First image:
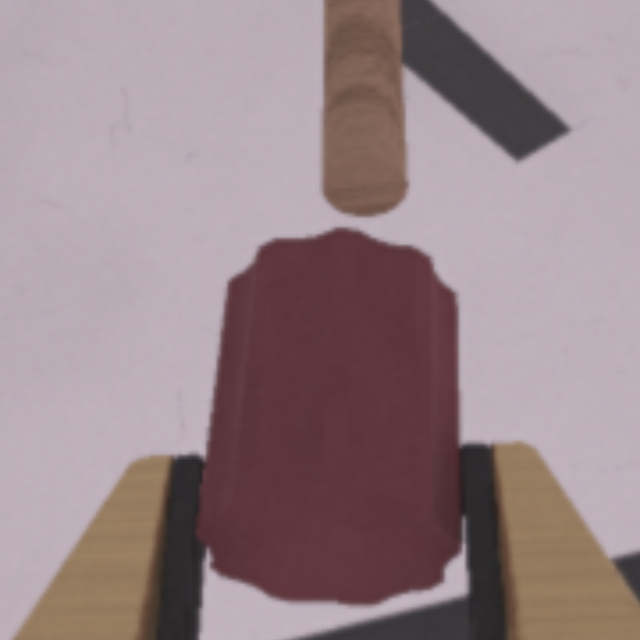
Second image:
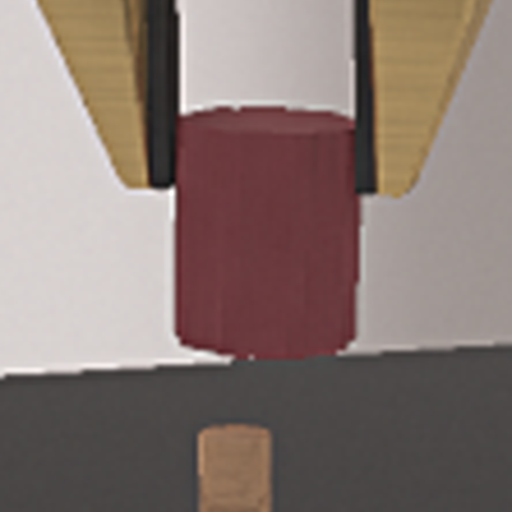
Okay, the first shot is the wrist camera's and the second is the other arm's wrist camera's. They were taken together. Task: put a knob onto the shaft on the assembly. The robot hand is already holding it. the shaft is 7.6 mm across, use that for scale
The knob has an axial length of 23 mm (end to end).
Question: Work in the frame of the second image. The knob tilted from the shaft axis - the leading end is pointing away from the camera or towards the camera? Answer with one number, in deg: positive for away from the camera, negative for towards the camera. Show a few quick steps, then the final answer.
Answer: If it were straight, the knob would be seen about 78° from end-on
It's seen about 77° from end-on
Its back end leans 78 - 77 = 1° towards the camera, so its leading end points away from the camera
Answer: +1
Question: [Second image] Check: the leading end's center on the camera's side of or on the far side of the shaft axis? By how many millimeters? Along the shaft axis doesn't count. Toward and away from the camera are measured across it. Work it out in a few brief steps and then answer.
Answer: The second image: leading end at (263, 339), shaft at (234, 434)
The first image: leading end at (341, 301), shaft at (364, 187)
Let g be the gap along the axis, d the offset away from the second image's camera, and s the offset to the right in the second image
s ≈ 3.3 mm
In the second image it looks 10.0 mm out along the axis: 0.97 g + 0.25 d = 10.0
In the first image it looks 9.7 mm out along the axis: 0.73 g + 0.65 d + 0.22 s = 9.7
Solving: g = 9.5 mm, d = 3.1 mm
Answer: far side, 3.1 mm
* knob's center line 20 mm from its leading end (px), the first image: (330, 509)
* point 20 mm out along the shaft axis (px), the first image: (367, 375)
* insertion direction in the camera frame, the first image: [0.01, -0.78, 0.63]
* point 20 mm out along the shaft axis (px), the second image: (231, 247)
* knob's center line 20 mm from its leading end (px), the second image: (269, 151)
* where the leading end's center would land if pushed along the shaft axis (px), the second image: (265, 426)
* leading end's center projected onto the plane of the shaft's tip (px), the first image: (341, 219)
